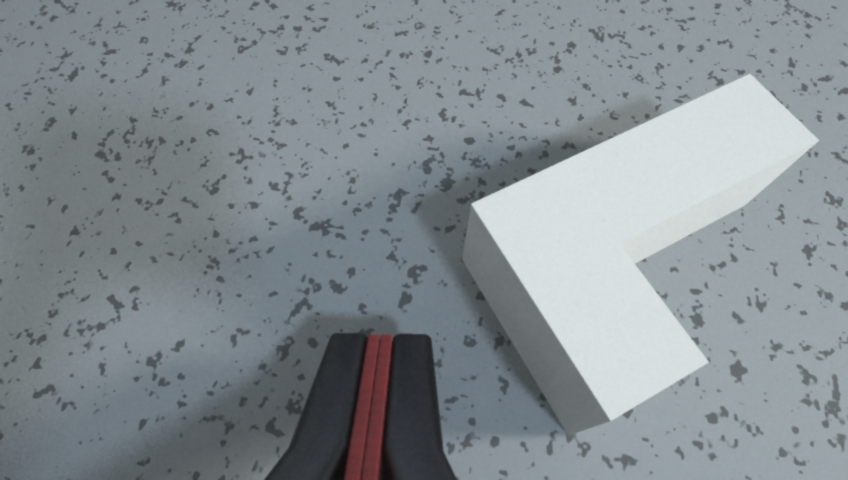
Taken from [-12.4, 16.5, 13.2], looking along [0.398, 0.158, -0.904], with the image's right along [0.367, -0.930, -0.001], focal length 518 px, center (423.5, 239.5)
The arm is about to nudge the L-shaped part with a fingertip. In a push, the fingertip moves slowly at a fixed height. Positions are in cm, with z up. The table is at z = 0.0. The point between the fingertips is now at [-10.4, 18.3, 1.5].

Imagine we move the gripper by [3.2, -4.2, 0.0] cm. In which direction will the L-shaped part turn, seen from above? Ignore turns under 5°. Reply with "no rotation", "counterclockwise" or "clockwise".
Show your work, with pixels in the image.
The push goes from [381, 360] to [597, 298].
In the image, it goes mostly right.
The center of mass is at [618, 237].
The push's line passes below the center of mass.
Pushing right, below the center of mass, turns it counterclockwise.
Answer: counterclockwise
